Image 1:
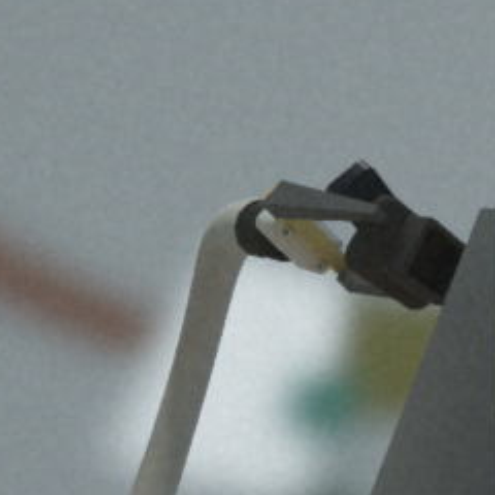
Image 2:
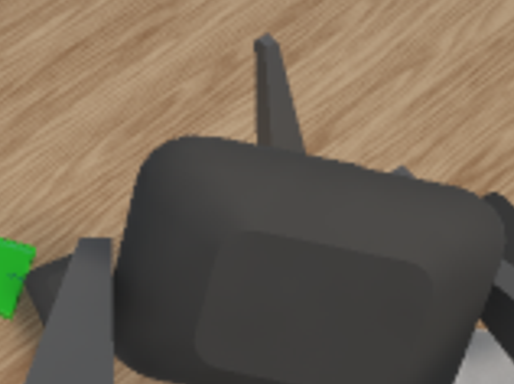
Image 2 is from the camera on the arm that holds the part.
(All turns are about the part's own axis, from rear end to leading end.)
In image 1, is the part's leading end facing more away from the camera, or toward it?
Toward
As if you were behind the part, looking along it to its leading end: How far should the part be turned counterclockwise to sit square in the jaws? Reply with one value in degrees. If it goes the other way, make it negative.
+11
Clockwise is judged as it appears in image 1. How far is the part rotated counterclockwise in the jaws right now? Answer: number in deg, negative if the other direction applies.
+11
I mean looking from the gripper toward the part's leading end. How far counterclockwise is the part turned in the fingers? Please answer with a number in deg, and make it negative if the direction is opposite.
-11
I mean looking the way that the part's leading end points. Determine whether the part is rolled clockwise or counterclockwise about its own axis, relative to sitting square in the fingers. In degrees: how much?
11° clockwise
